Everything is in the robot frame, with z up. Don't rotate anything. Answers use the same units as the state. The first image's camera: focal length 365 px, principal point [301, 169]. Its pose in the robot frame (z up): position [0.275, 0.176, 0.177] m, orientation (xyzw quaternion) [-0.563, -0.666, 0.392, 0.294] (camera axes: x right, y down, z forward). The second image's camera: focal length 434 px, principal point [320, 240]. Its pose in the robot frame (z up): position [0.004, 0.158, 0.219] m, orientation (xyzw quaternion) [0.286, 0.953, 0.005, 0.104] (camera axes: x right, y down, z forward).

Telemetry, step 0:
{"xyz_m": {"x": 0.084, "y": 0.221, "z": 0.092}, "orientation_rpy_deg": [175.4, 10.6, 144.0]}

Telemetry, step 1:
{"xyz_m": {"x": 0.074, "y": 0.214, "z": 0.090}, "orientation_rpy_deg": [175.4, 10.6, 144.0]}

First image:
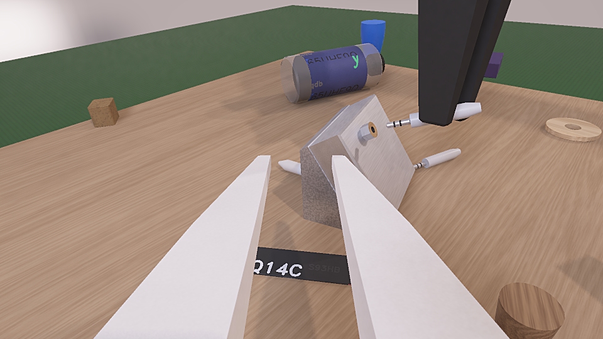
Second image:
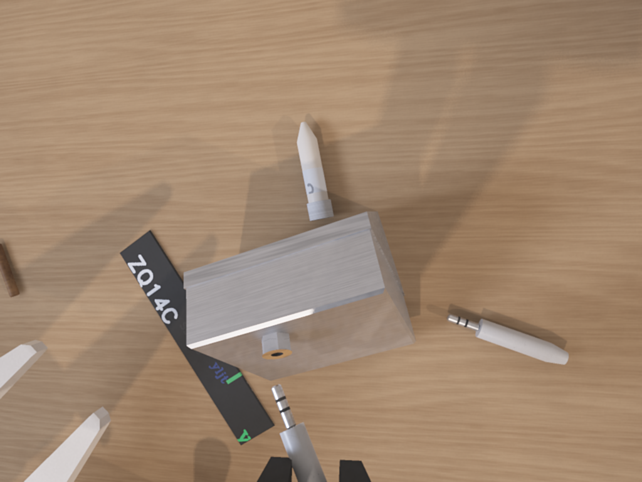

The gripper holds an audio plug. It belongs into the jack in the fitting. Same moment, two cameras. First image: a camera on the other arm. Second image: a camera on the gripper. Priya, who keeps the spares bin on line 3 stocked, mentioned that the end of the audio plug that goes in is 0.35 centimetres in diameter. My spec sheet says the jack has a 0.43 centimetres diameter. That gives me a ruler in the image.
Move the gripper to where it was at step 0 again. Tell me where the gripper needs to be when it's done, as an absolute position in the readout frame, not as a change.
{"x": 0.084, "y": 0.221, "z": 0.092}
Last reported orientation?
[175.4, 10.6, 144.0]
